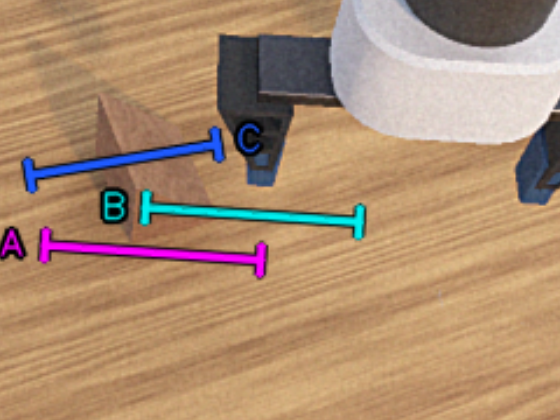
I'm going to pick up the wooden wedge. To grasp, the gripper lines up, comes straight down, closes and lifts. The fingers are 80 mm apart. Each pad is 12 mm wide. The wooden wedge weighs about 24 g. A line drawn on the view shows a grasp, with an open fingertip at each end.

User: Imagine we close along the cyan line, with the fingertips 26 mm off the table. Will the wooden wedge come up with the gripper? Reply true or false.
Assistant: false
